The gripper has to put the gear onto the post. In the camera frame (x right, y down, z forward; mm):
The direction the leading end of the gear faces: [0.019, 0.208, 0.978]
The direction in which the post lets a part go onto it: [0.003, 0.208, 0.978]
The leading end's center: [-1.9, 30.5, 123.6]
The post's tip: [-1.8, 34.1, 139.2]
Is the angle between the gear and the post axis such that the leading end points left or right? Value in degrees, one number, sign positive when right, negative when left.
1
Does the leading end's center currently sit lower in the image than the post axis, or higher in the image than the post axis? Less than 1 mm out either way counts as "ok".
ok
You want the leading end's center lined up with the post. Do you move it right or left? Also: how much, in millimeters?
Right, 0.1 mm
